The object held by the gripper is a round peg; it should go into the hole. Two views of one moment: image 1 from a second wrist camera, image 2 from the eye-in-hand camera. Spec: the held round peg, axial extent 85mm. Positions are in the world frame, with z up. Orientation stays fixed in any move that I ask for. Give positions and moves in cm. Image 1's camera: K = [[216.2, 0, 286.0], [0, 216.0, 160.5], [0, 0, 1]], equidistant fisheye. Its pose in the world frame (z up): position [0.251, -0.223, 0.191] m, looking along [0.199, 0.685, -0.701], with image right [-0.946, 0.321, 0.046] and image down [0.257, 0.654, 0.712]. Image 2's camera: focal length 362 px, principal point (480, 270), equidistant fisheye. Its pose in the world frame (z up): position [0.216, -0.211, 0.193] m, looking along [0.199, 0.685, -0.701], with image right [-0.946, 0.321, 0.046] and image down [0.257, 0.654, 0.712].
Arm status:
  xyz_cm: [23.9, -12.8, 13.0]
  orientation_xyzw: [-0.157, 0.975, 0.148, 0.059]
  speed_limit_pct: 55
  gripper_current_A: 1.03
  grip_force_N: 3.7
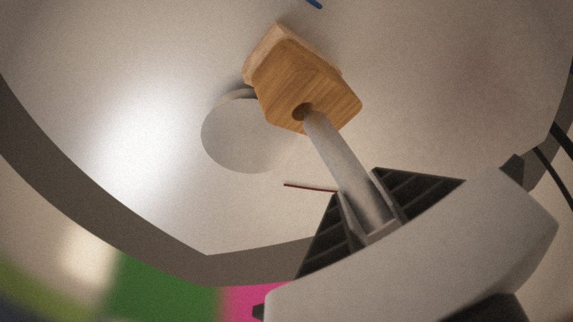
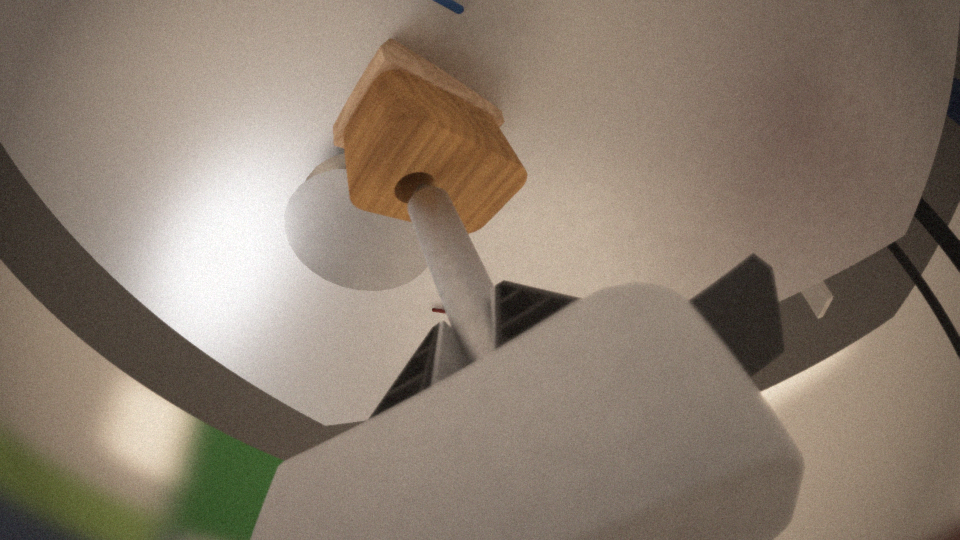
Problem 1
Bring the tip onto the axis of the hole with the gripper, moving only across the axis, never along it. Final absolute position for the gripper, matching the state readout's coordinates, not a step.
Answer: [24.1, -12.8, 13.1]
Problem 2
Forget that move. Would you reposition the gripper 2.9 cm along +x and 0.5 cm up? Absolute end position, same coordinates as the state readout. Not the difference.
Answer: [26.8, -12.8, 13.5]
